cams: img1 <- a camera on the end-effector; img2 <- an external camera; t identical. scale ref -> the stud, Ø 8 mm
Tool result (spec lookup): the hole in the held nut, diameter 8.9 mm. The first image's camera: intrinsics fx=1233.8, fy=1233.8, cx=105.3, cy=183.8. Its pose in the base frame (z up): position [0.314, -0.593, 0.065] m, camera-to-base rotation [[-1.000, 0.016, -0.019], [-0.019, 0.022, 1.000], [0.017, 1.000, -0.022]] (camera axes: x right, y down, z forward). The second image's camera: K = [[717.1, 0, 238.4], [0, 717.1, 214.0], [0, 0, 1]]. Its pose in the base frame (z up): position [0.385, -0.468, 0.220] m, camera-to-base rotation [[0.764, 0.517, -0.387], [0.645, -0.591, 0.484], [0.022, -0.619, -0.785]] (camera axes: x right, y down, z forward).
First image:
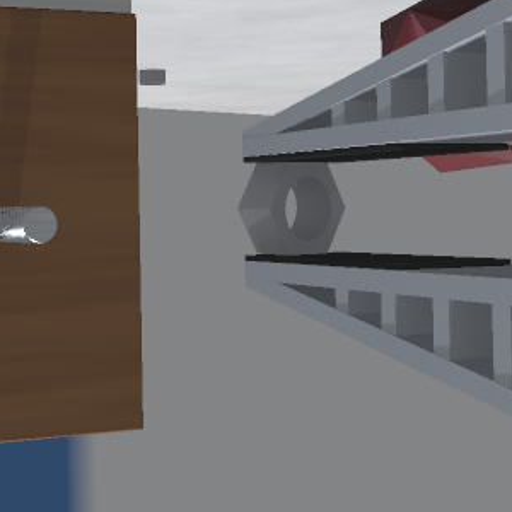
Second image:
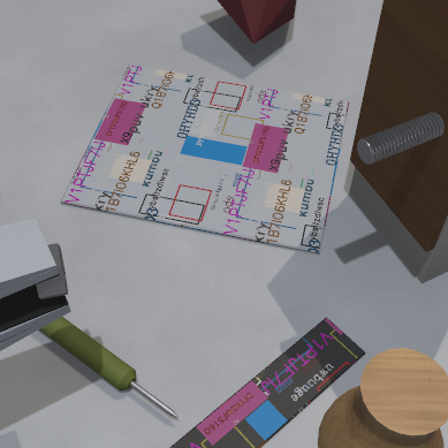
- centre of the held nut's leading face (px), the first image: x=274, y=207
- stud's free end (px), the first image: x=40, y=224
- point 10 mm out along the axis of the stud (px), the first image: x=57, y=225
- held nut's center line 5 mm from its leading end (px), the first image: x=299, y=208
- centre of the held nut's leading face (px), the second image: x=63, y=269
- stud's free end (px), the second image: x=364, y=152
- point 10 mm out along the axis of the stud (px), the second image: x=335, y=163
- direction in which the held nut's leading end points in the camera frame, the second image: [0.97, -0.17, 0.20]
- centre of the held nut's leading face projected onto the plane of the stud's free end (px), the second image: x=358, y=153
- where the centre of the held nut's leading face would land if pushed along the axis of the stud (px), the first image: x=50, y=211
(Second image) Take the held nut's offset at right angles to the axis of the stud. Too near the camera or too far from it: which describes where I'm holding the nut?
Too far from it.
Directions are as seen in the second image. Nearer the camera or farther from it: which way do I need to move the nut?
Nearer the camera.
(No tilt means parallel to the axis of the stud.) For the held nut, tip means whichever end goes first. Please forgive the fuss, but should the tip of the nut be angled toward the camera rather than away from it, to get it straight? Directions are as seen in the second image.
No
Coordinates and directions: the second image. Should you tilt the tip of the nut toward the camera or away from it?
away
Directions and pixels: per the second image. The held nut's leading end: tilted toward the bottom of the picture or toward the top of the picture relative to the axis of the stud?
down
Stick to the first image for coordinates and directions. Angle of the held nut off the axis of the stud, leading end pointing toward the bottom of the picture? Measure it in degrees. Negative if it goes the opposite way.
-1
